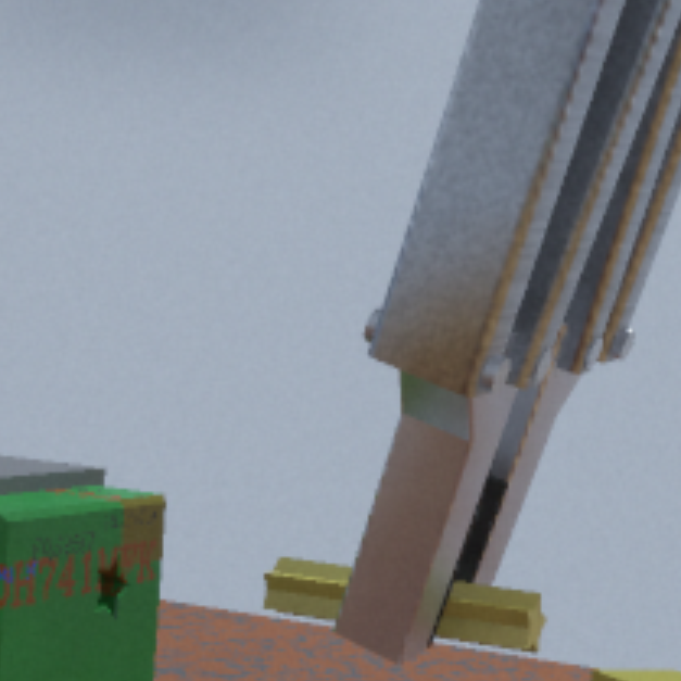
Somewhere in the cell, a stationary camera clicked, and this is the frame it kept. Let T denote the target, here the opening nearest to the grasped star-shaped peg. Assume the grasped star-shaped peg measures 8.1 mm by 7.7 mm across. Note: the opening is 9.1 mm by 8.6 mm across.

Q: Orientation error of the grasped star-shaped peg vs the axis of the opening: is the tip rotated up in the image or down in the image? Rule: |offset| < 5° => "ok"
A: ok
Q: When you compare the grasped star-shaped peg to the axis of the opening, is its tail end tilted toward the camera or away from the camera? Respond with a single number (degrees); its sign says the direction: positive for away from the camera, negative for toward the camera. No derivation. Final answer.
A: -0.5
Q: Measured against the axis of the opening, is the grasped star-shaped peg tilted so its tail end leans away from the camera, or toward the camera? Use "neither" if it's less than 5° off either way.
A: neither
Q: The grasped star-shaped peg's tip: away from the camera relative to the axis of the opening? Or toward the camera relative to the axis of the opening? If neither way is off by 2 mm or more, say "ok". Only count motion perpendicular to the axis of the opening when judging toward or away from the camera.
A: ok
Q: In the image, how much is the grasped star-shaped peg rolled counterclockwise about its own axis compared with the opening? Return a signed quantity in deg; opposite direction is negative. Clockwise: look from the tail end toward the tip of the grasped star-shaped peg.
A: 4.8
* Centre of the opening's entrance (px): (112,588)
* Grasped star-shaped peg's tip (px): (274,586)
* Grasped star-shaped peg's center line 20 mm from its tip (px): (405,605)
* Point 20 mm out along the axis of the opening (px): (230,607)
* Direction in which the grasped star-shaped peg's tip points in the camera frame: [-0.85, -0.07, 0.52]
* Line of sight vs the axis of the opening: 59.5°
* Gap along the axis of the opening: 26.7 mm
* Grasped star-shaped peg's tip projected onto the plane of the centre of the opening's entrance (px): (113,561)
